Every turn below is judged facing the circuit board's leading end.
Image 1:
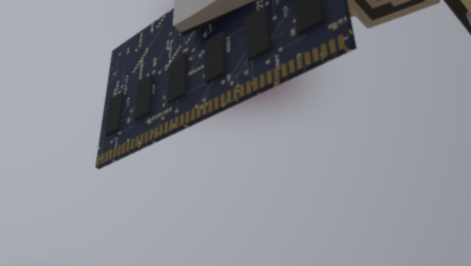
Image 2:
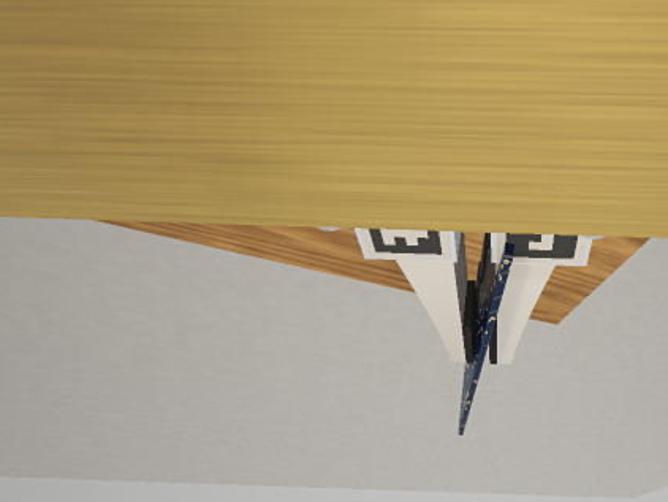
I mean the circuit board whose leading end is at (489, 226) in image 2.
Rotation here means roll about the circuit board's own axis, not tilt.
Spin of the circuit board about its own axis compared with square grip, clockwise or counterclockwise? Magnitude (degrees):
Counterclockwise, 9°
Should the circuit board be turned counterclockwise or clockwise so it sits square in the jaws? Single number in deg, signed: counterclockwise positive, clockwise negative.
-9
